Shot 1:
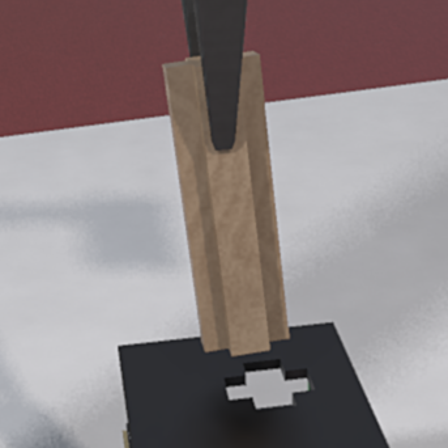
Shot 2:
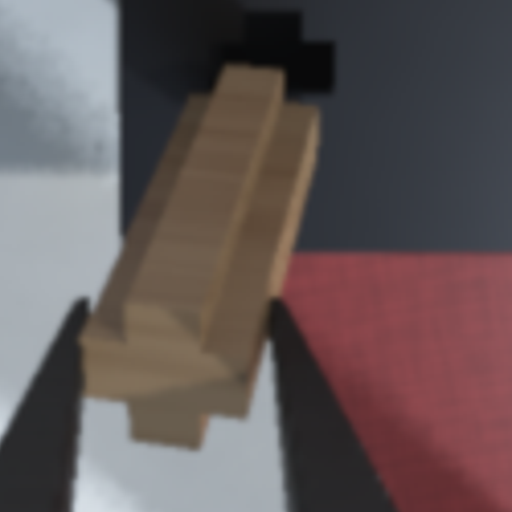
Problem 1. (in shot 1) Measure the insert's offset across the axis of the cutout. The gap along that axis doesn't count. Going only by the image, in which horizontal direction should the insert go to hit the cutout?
Rightward
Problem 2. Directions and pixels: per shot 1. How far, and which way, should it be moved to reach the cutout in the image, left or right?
5.6 mm right
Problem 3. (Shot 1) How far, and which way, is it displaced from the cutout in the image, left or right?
5.6 mm left
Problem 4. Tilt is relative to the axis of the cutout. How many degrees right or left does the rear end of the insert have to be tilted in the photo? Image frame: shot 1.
5° right.
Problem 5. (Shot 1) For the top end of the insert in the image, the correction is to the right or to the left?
right
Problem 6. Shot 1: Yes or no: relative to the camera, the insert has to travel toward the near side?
Yes
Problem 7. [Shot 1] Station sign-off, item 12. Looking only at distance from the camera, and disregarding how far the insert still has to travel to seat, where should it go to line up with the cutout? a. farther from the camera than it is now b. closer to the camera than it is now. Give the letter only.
b
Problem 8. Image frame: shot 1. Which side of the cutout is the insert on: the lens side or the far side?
the far side
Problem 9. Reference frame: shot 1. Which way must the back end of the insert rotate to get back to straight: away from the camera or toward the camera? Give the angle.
Toward the camera, 12°
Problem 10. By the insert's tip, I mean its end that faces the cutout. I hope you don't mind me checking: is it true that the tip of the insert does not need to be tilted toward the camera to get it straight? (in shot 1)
Yes
